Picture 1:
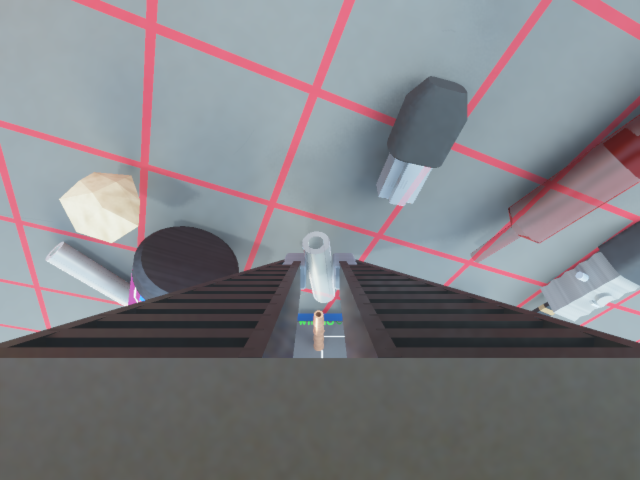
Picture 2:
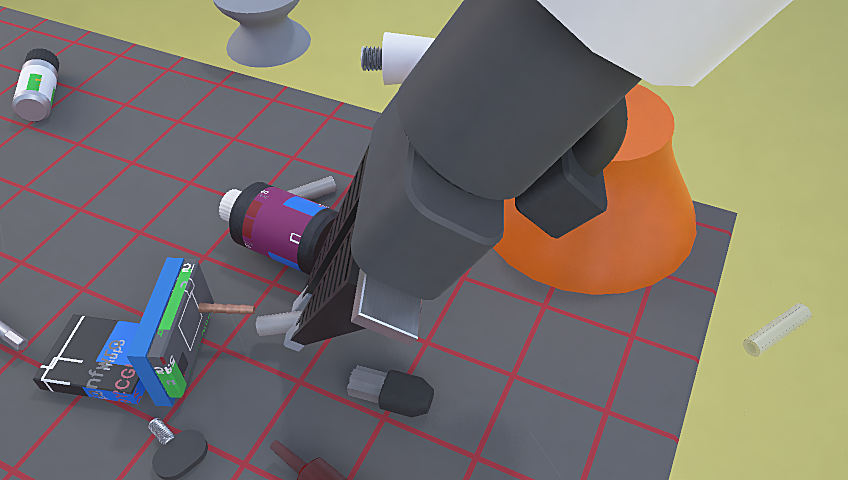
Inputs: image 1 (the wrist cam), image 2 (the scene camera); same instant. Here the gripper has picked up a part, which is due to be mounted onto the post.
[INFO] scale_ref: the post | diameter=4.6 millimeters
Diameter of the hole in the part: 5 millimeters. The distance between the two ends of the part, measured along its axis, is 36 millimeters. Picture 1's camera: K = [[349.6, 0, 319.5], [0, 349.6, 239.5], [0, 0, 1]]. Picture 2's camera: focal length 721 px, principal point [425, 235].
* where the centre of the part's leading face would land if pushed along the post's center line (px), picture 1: [324, 294]
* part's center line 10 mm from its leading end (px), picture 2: [280, 323]
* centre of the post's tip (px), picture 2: [254, 309]
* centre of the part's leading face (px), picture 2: [259, 326]
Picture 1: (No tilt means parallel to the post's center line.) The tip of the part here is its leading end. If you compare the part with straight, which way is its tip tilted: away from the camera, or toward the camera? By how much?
Away from the camera, 10 degrees
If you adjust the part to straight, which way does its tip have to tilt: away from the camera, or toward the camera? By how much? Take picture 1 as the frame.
Toward the camera, 10 degrees
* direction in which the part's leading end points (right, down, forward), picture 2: [-0.98, 0.14, 0.13]
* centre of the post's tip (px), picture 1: [318, 314]
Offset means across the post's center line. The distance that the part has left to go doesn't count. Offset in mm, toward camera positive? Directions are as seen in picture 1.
-9.4 mm
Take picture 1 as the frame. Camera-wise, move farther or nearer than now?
Nearer
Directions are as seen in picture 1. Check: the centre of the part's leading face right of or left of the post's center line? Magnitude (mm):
2.2 mm right
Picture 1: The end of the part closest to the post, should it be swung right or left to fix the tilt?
It should be swung left.
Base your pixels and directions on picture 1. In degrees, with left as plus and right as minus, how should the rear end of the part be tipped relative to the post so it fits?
-5°
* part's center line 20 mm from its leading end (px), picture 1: [320, 267]
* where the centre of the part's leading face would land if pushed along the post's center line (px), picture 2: [257, 326]
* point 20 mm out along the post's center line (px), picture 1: [318, 281]
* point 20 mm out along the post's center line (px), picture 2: [298, 311]
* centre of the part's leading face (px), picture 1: [324, 293]
